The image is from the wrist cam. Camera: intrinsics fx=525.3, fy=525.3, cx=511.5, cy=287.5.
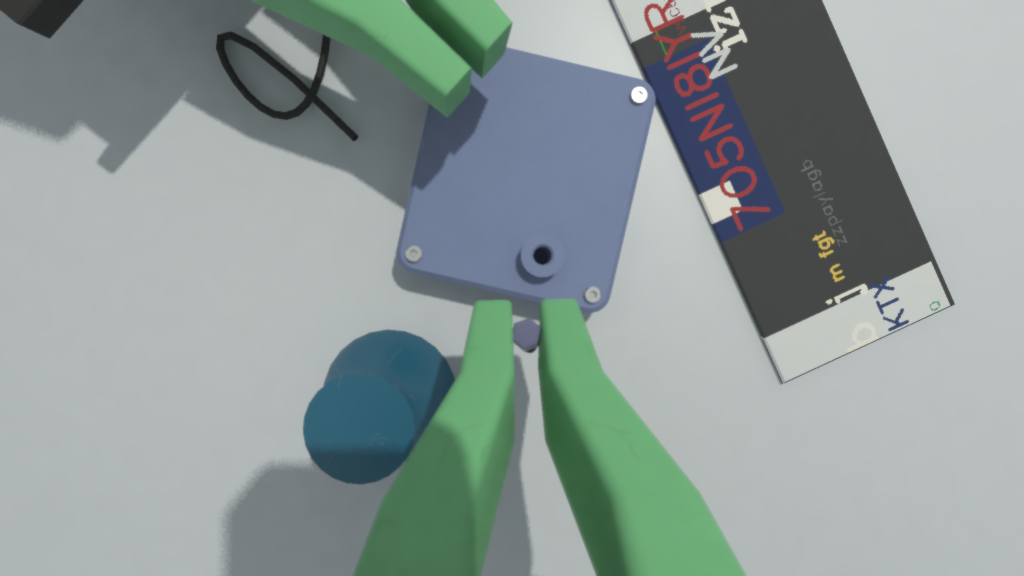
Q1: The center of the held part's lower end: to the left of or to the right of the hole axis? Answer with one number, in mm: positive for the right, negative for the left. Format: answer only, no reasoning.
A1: -4
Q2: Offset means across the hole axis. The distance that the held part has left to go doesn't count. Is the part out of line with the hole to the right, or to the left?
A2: left
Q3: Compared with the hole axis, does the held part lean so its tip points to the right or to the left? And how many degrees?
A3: Right, 4 degrees
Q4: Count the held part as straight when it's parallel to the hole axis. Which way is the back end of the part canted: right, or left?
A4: It's canted left.
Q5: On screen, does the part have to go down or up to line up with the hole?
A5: Up
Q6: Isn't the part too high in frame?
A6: No
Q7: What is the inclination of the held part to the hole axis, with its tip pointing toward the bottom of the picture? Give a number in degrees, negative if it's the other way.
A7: 15
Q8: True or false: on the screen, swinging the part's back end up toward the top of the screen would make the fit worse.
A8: True
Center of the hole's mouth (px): [542, 255]
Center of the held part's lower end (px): [529, 345]
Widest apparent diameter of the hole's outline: 19 px
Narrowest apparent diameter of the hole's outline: 18 px
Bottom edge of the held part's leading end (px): [529, 353]
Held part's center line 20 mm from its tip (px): [526, 334]
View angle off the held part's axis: 7 degrees
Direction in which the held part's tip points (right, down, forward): [0.06, 0.23, 0.97]
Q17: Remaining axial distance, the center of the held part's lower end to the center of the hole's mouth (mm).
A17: Can't tell exactly from nearly end-on: roughly 2 to 17 mm. A side view would help.
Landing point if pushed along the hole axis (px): [527, 341]
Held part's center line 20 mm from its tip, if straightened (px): [533, 357]
